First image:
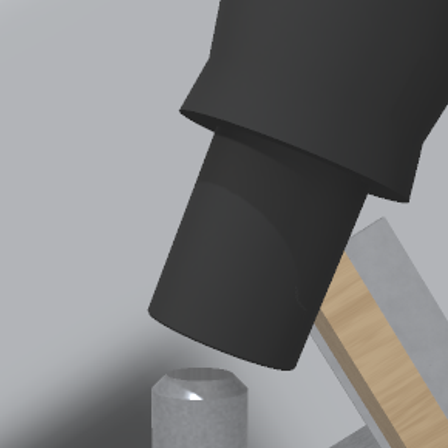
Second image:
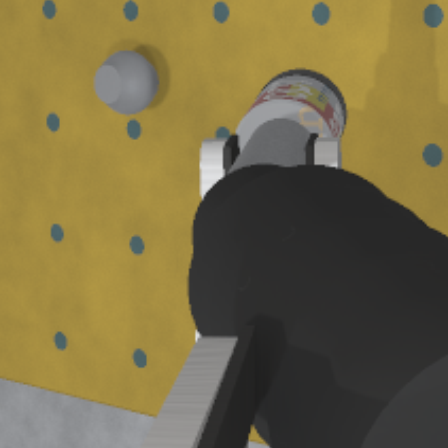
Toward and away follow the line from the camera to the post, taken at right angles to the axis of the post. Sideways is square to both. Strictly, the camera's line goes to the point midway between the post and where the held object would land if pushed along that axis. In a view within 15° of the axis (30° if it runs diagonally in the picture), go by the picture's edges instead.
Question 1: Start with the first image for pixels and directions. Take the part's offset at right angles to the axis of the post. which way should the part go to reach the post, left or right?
left
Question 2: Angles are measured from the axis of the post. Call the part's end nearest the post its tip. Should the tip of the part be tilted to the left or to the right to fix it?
The tip should be tilted to the right.
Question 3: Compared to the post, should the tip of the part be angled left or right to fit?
Right.
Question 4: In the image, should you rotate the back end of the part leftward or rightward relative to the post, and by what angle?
Leftward, 21°
